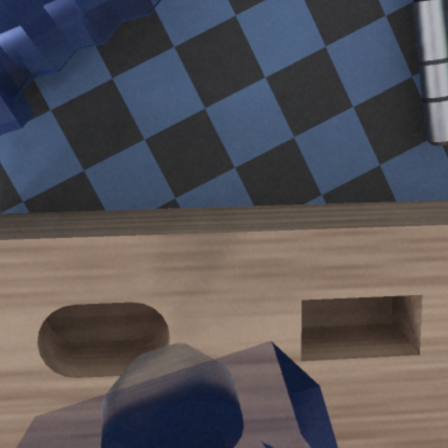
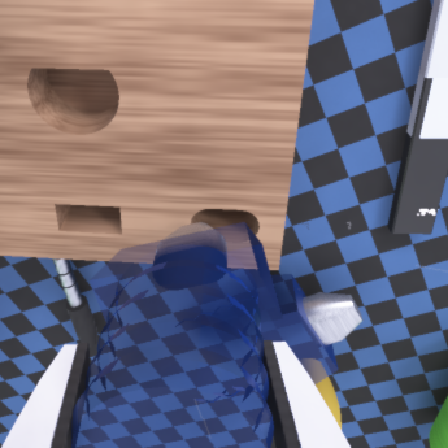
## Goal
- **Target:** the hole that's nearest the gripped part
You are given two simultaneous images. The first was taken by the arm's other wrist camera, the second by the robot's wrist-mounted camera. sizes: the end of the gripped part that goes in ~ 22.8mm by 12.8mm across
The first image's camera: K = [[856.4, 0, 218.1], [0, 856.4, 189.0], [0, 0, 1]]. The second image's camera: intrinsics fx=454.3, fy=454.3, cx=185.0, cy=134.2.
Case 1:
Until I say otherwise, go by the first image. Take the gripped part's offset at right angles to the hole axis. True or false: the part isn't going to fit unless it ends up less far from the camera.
True

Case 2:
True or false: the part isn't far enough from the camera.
False

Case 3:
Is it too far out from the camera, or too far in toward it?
Too far out from the camera, 2.5 mm.

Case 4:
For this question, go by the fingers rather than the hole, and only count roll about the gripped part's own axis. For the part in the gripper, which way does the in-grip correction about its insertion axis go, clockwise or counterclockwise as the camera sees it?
clockwise

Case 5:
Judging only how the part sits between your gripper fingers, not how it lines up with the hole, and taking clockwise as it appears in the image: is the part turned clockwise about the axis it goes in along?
No

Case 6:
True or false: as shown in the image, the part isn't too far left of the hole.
True

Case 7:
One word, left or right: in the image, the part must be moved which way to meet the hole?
left

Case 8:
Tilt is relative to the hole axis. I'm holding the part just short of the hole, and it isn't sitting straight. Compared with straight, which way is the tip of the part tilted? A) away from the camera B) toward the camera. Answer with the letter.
B

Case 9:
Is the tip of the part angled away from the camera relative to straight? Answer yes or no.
no

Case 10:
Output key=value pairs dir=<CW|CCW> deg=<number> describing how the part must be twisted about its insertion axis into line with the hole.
dir=CW deg=17

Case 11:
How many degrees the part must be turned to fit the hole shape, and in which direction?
17° clockwise
